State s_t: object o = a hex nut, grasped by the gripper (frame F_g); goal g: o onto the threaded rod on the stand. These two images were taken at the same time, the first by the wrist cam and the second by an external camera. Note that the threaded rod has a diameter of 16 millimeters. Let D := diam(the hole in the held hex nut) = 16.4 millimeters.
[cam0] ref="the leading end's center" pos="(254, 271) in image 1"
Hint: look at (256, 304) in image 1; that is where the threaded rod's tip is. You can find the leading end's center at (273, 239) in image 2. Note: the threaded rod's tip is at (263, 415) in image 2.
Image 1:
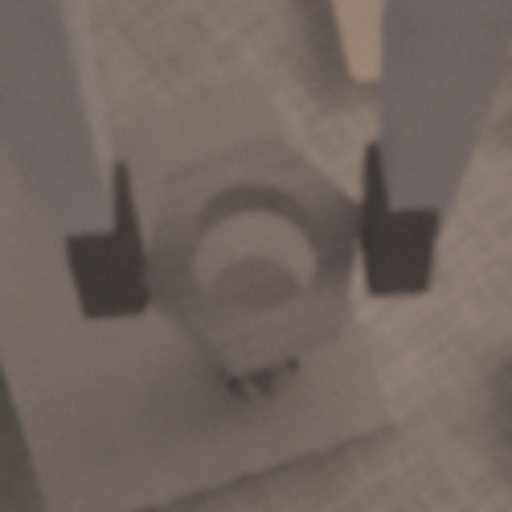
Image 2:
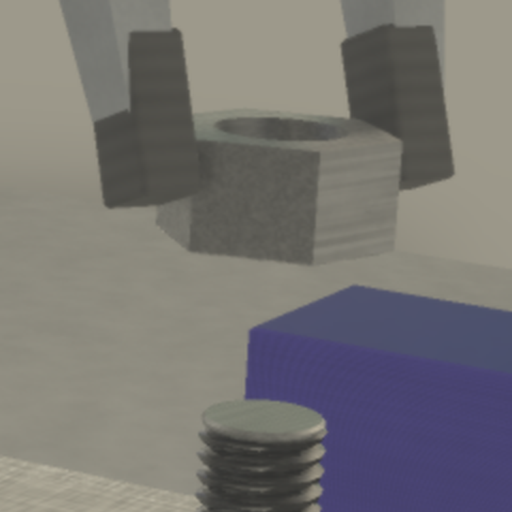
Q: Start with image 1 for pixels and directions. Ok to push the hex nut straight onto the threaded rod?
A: Yes. It's lined up and straight, so guide it straight on.
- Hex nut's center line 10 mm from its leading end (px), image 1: (253, 253)
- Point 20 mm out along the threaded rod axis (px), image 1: (255, 275)
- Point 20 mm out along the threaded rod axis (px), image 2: (273, 257)
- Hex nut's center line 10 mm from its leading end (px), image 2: (279, 158)
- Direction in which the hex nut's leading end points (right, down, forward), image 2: [-0.07, 0.97, 0.22]
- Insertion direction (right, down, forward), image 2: [-0.07, 0.97, 0.22]
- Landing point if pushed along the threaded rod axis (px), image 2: (262, 415)
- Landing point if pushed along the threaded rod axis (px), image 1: (256, 304)
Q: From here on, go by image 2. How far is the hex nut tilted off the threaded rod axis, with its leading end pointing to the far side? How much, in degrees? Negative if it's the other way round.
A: 0
